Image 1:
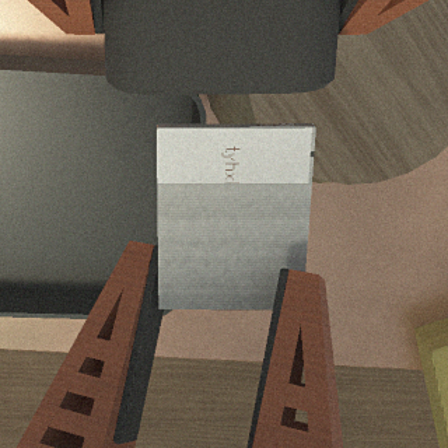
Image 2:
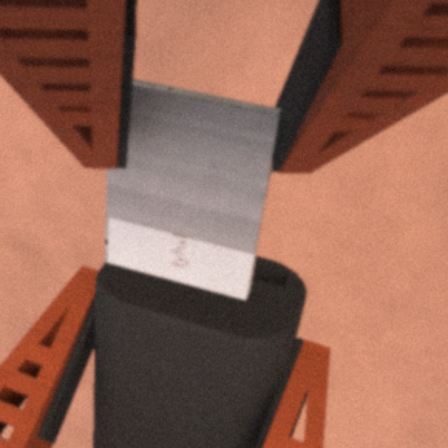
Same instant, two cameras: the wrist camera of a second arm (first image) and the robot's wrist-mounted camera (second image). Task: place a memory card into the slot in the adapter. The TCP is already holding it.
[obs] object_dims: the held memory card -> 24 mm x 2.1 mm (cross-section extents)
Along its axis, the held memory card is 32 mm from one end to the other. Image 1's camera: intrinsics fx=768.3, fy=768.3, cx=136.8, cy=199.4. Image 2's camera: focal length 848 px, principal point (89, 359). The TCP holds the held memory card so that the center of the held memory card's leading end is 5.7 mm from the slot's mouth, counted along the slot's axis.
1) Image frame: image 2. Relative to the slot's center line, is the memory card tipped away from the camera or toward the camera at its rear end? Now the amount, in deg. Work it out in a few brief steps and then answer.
Leading end at (175, 277)
30 mm back along its center line: (192, 107)
If it were straight, that would be at (192, 107)
The difference has a component of 0.0 px away from the camera
At about 3.62 px/mm, that's 0.0 / 3.62 = 0.0 mm
Its rear end leans asin(0.0 / 30) = 0° that way
Answer: 0°
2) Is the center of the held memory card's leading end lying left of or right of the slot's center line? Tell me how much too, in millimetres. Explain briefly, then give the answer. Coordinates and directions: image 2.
Leading end at (175, 277), slot at (216, 261)
Gap along the axis ≈ 5.7 mm
Pushed straight in, it lands at (172, 303)
Its miss has a component of 38.1 px left
Scale that way ≈ 5.87 px/mm
Offset = 38.1 / 5.87 = 6.5 mm
Answer: 6.5 mm left
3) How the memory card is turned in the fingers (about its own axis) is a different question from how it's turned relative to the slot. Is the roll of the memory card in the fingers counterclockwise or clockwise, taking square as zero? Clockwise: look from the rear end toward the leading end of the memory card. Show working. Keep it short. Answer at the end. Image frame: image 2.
Across its leading end, its midline runs from (107, 258) to (247, 296)
Square in the fingers, that would run from (101, 275) to (249, 279)
So it's rolled about 21° clockwise
Answer: clockwise
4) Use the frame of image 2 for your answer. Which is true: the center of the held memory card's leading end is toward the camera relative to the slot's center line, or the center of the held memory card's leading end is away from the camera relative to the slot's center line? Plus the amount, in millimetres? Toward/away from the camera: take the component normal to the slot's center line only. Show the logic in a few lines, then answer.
Image 2: leading end at (175, 277), slot at (216, 261)
Image 1: leading end at (235, 125), slot at (210, 67)
Let g be the gap along the axis, d the offset away from image 2's camera, and s the offset to the right in image 2
s ≈ -6.5 mm
In image 2 it looks -3.4 mm out along the axis: 0.79 g + 0.61 d + 0.02 s = -3.4
In image 1 it looks 8.7 mm out along the axis: 0.97 g - 0.22 d - 0.04 s = 8.7
Solving: g = 5.8 mm, d = -12.9 mm
Answer: 12.9 mm toward
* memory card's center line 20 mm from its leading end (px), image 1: (231, 243)
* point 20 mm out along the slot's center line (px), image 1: (209, 179)
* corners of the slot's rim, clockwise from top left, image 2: (152, 236), (290, 274), (284, 286), (145, 248)
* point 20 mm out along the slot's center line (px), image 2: (230, 162)
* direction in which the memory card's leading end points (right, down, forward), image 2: [-0.01, 0.71, 0.71]
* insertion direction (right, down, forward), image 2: [-0.01, 0.71, 0.71]
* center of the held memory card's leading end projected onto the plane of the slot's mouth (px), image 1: (236, 88)
